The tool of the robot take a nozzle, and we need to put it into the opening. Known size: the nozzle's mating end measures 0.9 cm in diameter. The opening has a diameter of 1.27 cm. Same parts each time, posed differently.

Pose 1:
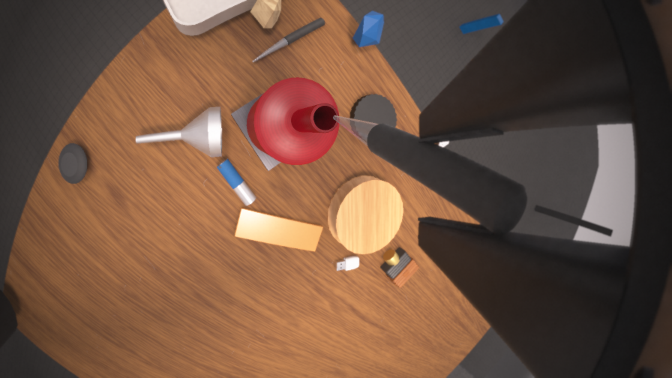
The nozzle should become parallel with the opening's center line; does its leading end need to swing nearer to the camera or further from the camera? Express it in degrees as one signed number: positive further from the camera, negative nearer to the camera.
-4
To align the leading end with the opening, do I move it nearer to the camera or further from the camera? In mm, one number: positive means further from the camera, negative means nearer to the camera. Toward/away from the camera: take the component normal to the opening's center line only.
0.9
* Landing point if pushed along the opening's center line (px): (323, 118)

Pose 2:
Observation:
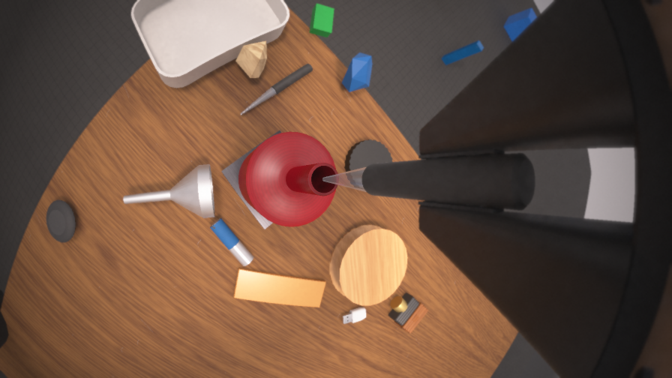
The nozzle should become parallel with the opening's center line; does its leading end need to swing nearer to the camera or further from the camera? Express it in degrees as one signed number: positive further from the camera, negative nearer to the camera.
0
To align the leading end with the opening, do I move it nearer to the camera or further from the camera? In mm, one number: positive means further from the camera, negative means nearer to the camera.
0.0
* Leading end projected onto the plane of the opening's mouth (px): (324, 179)

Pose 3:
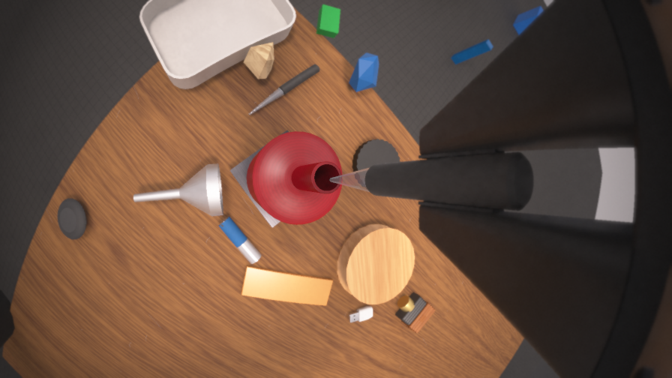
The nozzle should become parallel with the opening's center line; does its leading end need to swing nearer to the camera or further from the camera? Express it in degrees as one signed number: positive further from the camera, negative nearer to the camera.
-1
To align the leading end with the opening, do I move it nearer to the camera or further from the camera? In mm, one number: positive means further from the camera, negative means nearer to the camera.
-1.3
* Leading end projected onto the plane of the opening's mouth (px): (329, 179)

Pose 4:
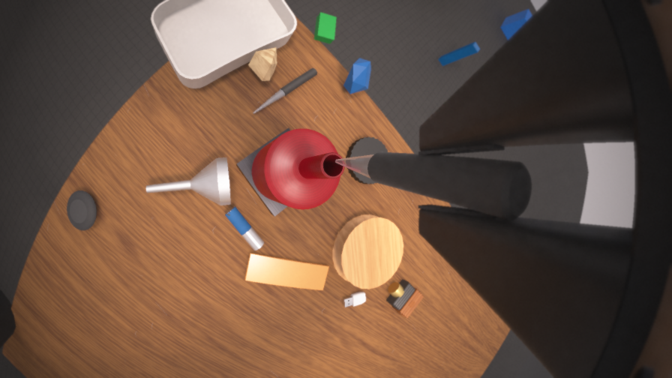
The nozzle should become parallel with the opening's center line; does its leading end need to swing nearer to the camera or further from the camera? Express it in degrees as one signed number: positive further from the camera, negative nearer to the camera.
-7
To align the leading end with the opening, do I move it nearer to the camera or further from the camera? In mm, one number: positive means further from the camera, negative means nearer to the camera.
10.1
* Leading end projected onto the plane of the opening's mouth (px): (316, 164)

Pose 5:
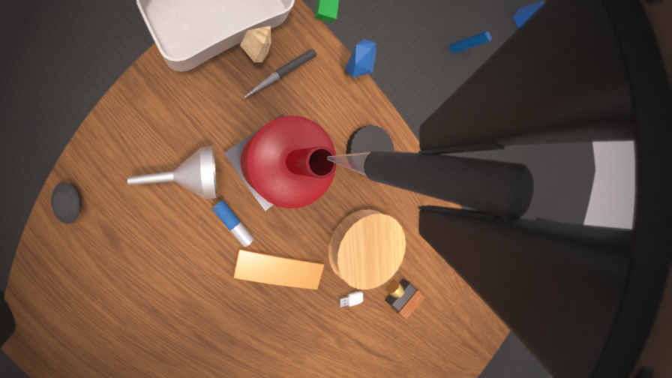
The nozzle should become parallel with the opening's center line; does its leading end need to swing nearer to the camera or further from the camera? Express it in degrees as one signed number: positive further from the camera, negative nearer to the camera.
-1
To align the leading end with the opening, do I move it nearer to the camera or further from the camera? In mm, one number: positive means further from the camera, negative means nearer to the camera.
-1.7
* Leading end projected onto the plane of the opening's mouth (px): (325, 158)
